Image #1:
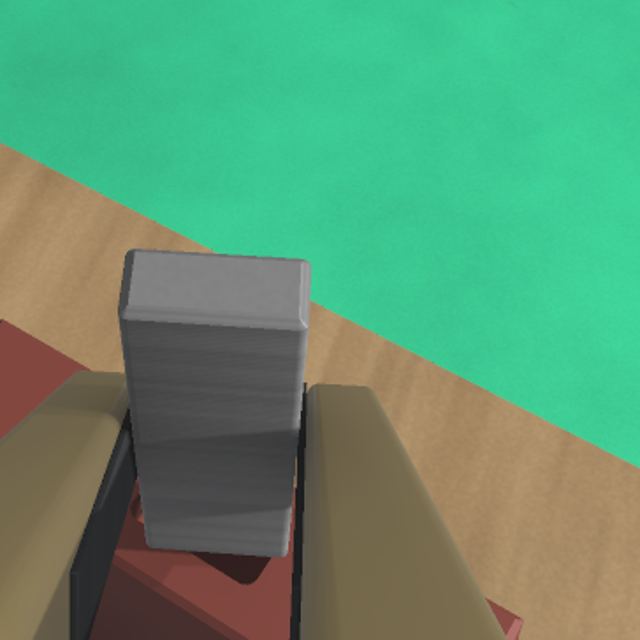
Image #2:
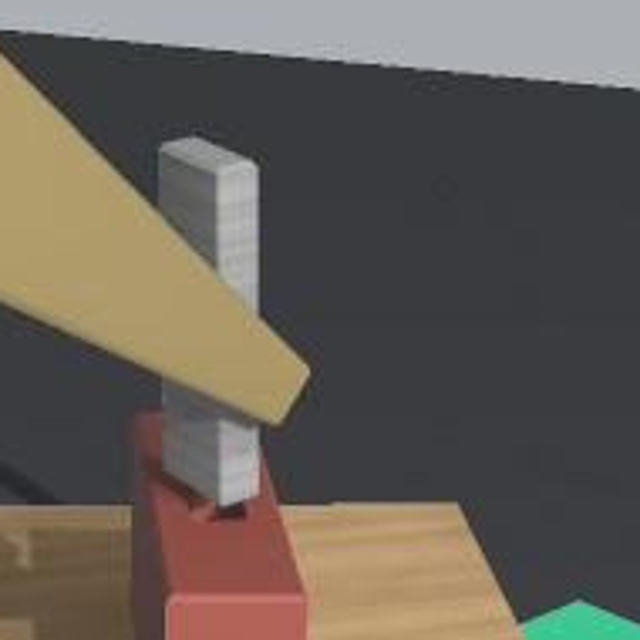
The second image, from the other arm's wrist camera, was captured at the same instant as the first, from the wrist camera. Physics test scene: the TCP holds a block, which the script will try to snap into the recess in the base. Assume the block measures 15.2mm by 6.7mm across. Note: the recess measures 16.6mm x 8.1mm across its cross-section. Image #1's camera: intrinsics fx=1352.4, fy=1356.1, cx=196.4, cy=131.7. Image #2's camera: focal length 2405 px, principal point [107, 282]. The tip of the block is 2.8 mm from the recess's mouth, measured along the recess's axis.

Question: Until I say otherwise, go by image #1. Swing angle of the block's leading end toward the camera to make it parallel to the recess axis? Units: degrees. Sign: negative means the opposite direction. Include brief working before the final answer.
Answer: If it were straight, the block would be seen about 26° from end-on
It's seen about 22° from end-on
Its rear end leans 26 - 22 = 4° toward the camera, so its leading end points away from the camera
=> 4
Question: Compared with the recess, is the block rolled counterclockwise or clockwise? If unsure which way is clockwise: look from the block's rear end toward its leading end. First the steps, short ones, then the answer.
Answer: Across its leading end, its midline runs from [156, 521] to [280, 530]
Matched to the recess, that would run from [167, 492] to [271, 559]
So it's rolled about 29° counterclockwise
=> Counterclockwise
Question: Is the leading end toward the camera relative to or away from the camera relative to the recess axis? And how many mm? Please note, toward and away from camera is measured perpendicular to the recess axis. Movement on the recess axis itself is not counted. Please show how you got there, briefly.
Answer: Image #1: leading end at [218, 525], recess at [206, 521]
Image #2: leading end at [210, 486], recess at [214, 499]
Let g be the gap along the axis, d the offset away from image #1's camera, and s the offset to the right in image #1
s ≈ 1.3 mm
In image #1 it looks -0.6 mm out along the axis: 0.44 g + 0.9 d - 0.01 s = -0.6
In image #2 it looks 1.8 mm out along the axis: 0.93 g + 0.25 d - 0.27 s = 1.8
Solving: g = 2.9 mm, d = -2.1 mm
=> Toward, 2.1 mm
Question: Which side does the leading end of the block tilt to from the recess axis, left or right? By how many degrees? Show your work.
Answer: Leading end at [218, 525]
30 mm back along its center line: [216, 396]
If it were straight, that would be at [207, 376]
The difference has a component of 7.6 px right
At about 10.94 px/mm, that's 7.6 / 10.94 = 0.7 mm
Its rear end leans asin(0.7 / 30) = 1° that way, so its leading end points left
=> Left, 1°
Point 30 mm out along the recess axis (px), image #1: [193, 375]
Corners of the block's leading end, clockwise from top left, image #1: [158, 499], [281, 508], [279, 553], [154, 543]
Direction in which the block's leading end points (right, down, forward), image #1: [0.02, 0.62, 0.79]
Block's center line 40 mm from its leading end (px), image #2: [207, 218]
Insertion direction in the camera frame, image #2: [-0.01, 0.96, 0.29]
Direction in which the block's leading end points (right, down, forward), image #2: [0.03, 0.94, 0.35]
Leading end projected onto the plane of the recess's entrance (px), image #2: [210, 505]
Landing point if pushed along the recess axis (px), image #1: [219, 537]
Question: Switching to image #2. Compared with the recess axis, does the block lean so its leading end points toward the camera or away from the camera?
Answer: Away
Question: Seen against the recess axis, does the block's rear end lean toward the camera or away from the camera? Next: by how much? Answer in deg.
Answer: Toward, 4°
